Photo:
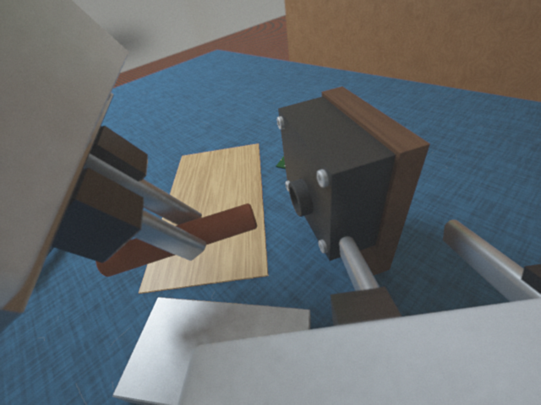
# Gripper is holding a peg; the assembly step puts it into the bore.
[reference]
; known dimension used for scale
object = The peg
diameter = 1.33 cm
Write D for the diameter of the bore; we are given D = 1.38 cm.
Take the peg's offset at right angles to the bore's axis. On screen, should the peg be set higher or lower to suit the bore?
higher
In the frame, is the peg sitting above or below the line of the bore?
Below
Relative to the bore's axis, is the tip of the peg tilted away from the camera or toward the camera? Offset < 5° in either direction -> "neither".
neither
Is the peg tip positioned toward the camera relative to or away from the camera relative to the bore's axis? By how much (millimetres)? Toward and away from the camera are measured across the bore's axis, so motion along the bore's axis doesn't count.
Hard to tell from this view: somewhere between 11.0 mm toward and 0.0 mm. A closer look or another angle would help.
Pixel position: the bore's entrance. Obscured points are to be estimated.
[294, 199]
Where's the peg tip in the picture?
[254, 215]
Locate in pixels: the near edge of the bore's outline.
[297, 198]
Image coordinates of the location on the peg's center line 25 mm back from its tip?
[204, 231]
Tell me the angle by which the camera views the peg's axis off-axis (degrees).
88
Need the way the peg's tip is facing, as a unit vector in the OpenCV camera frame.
[0.95, -0.30, 0.11]
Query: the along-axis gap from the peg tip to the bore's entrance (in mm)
22.0
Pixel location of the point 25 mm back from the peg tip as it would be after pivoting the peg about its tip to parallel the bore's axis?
[204, 231]
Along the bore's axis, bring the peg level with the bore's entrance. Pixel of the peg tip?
[295, 202]
